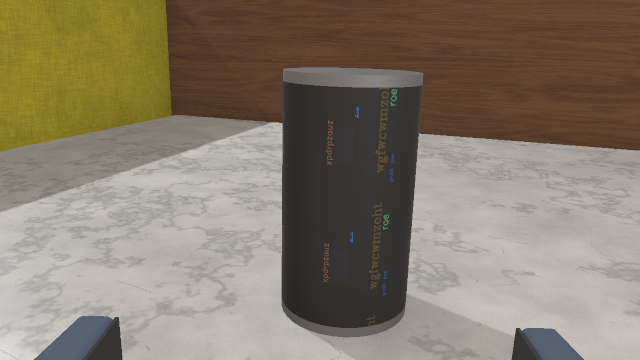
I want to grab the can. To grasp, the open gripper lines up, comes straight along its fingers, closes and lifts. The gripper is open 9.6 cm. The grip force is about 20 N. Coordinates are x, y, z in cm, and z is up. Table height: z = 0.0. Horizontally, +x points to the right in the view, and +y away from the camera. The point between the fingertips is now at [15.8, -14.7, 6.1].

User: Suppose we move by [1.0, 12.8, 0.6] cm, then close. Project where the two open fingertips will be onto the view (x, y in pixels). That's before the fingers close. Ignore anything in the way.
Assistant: [241, 183] and [437, 188]

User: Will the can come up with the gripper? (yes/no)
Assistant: yes

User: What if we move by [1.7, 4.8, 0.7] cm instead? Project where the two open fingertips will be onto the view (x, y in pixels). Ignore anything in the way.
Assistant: [226, 243] and [511, 250]
